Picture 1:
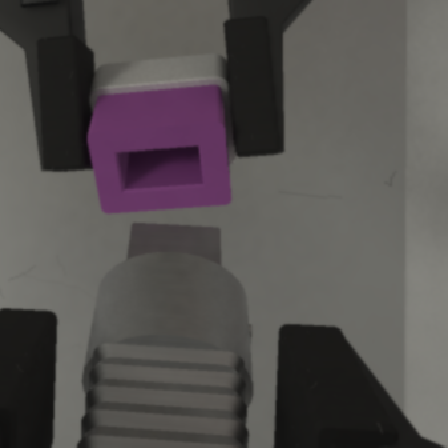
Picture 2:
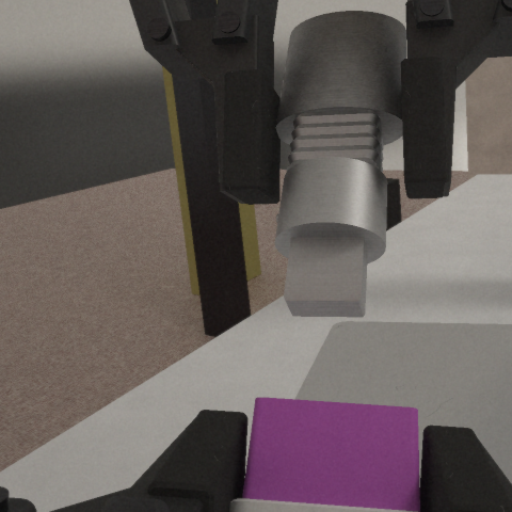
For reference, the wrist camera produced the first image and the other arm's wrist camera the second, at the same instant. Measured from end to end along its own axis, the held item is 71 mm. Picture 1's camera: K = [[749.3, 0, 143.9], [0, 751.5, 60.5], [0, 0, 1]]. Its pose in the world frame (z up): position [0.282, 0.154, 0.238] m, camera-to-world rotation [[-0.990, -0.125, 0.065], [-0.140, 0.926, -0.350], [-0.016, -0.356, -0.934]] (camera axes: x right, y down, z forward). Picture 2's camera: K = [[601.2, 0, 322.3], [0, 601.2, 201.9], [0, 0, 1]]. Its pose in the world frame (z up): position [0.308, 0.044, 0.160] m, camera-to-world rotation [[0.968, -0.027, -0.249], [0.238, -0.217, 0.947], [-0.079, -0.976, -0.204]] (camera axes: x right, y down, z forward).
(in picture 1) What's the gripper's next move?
Roll the held item 9° anticlockwise, as seen from its rear end. Move the held item 0.0030 m to the left. Then guide it straight in.

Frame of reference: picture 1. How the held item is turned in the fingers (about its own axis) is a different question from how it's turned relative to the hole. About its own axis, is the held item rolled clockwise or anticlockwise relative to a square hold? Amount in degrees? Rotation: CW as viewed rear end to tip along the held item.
0°
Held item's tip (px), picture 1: [175, 242]
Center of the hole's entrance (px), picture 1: [160, 169]
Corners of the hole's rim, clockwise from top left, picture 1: [117, 154], [198, 147], [203, 185], [123, 191]
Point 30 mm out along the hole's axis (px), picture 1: [151, 292]
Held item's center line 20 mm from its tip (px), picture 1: [169, 342]
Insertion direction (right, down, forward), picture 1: [0.06, -0.44, 0.90]
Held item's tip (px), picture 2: [324, 309]
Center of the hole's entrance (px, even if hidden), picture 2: [335, 418]
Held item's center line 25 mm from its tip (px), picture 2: [334, 191]
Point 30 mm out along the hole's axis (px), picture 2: [344, 251]
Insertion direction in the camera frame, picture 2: [-0.07, 0.82, -0.57]
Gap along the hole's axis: 0.0187 m
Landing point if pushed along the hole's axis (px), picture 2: [316, 418]
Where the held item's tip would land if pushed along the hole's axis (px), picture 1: [177, 172]

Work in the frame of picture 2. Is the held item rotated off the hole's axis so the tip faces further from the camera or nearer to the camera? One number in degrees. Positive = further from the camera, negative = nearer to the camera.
1

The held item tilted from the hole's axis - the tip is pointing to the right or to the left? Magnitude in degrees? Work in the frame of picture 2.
1° left

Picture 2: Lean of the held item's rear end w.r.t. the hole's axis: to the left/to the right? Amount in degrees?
1° right
